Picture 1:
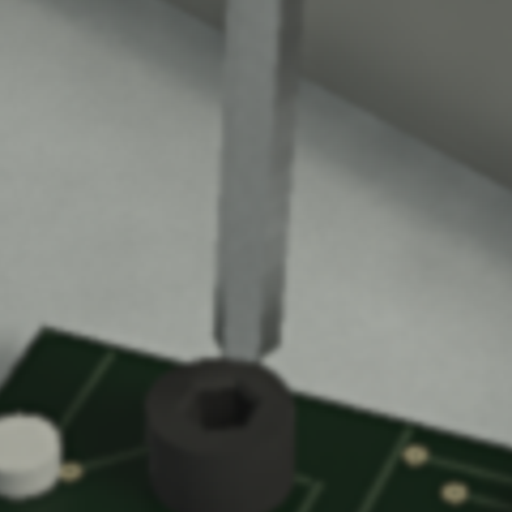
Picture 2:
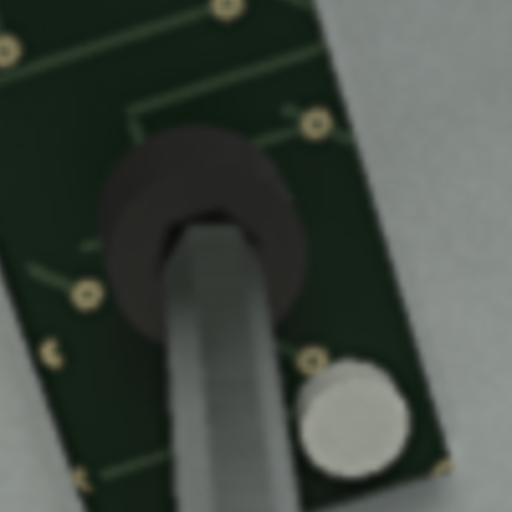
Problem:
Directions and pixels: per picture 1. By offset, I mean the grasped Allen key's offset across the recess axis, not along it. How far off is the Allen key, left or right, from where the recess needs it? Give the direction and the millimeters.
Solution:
2.6 mm right
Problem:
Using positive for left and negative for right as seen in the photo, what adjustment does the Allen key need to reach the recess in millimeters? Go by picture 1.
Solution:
+2.6 mm
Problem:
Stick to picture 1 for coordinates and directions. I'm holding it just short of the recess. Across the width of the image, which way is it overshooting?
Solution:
To the right.
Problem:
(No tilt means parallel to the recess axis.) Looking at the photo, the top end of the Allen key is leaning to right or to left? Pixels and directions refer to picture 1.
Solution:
right
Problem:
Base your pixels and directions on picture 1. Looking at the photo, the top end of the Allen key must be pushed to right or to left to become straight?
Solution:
left
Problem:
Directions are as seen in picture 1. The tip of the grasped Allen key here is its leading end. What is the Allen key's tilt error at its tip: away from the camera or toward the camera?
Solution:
The tip is off by 3° toward the camera.
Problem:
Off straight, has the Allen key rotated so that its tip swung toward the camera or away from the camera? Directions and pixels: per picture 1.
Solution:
Toward the camera
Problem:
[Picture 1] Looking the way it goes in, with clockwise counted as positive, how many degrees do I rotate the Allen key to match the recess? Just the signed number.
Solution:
-17
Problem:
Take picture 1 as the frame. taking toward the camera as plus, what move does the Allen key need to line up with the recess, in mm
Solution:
-1.4 mm
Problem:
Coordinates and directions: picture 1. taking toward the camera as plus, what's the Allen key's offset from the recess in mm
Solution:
+1.4 mm
